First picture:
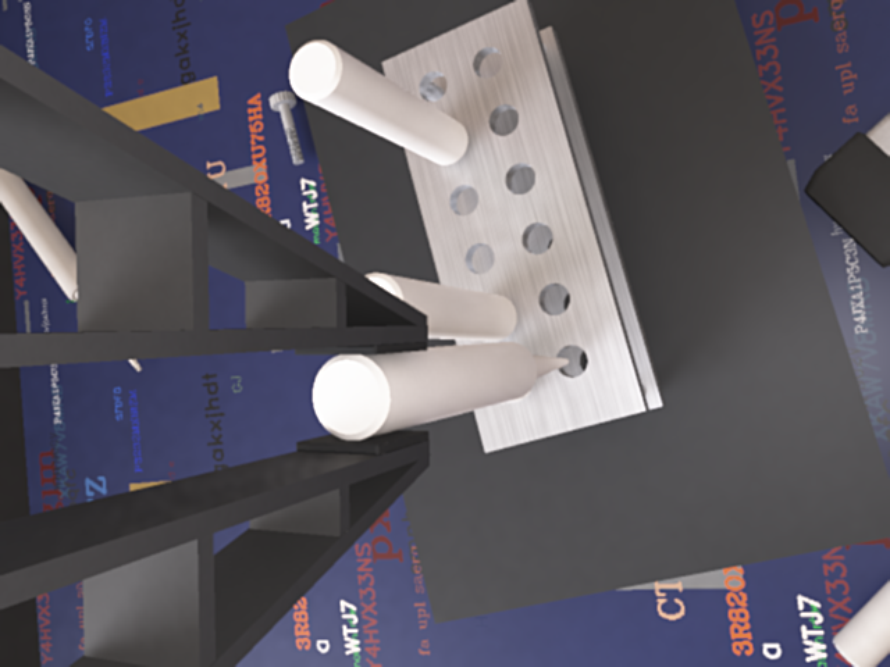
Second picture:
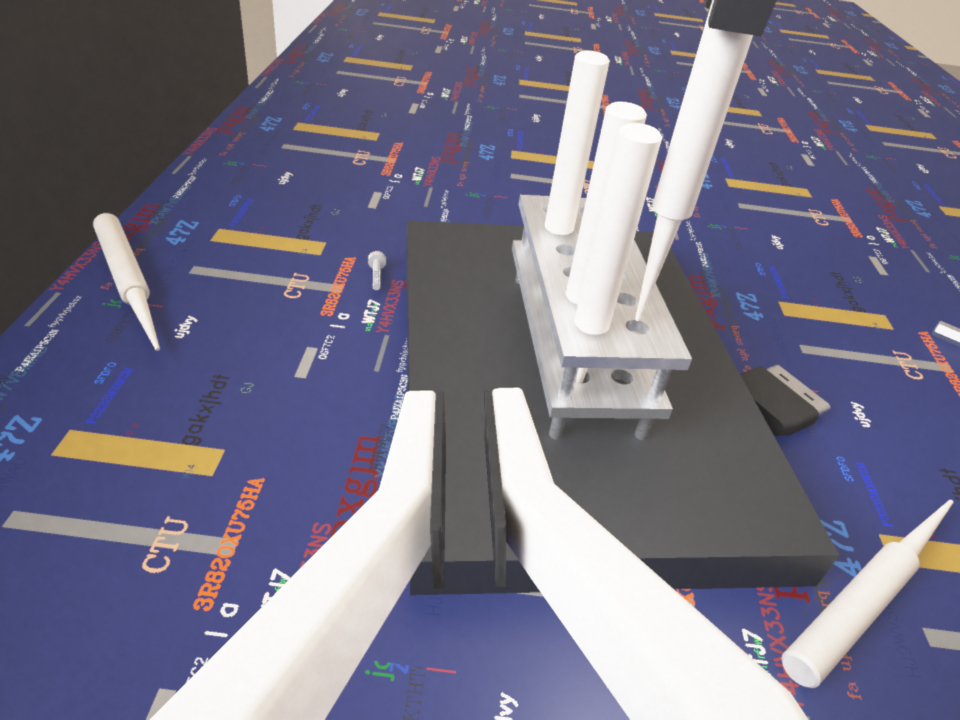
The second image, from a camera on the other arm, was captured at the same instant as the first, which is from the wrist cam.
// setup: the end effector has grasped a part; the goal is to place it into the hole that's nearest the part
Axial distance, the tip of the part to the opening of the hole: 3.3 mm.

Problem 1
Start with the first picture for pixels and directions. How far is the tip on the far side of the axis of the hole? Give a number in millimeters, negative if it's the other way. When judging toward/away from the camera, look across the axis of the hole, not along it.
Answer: 0.8
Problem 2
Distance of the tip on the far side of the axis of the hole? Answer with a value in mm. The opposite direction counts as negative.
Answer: 0.8
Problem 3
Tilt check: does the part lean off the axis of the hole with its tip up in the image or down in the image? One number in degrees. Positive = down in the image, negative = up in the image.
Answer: -2.3
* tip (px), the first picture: (565, 361)
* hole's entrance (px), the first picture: (571, 361)
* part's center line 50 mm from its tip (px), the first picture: (500, 372)
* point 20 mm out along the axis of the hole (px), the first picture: (549, 361)
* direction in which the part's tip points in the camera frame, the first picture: [0.39, -0.02, 0.92]
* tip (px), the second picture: (637, 319)
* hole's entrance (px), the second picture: (637, 327)
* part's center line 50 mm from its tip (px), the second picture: (677, 193)
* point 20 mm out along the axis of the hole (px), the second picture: (651, 280)
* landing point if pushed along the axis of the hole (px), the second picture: (635, 326)
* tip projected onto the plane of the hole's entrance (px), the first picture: (569, 361)
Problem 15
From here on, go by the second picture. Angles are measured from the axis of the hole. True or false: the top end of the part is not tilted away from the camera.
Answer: True
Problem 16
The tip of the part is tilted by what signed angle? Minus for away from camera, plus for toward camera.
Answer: -2.3°
